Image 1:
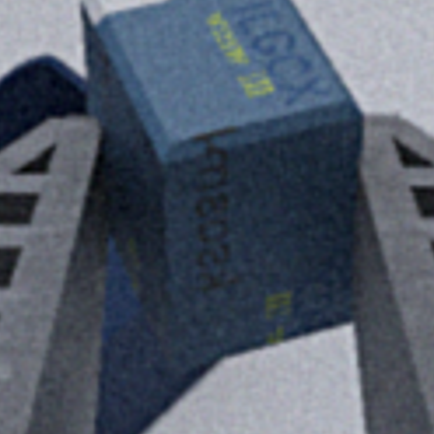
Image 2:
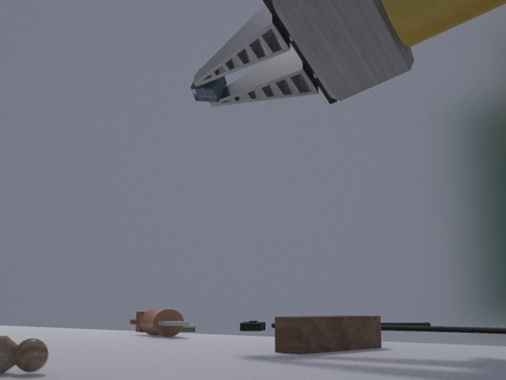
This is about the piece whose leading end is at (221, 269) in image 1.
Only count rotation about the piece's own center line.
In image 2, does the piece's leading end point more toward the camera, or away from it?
toward

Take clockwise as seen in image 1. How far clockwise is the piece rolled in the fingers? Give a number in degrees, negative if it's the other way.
-19.1
